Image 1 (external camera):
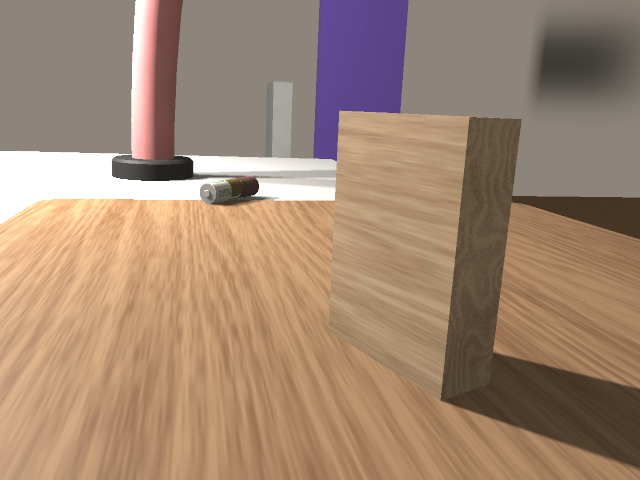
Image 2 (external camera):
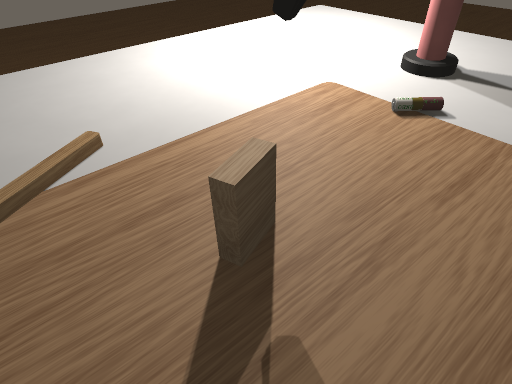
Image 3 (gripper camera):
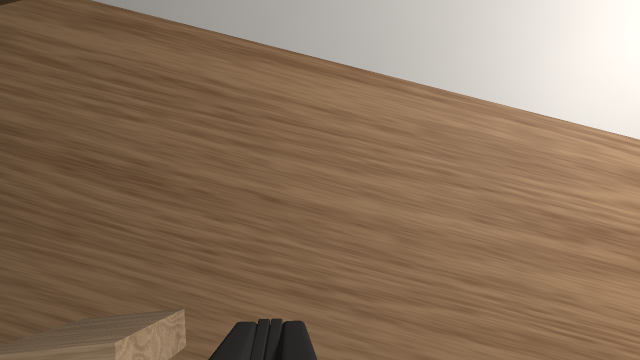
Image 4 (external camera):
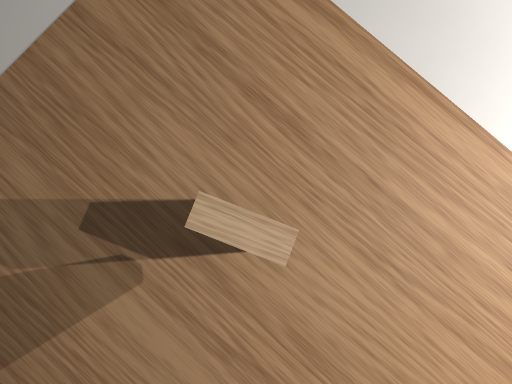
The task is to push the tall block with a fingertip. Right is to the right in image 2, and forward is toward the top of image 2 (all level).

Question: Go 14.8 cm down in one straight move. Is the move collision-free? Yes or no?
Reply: Yes
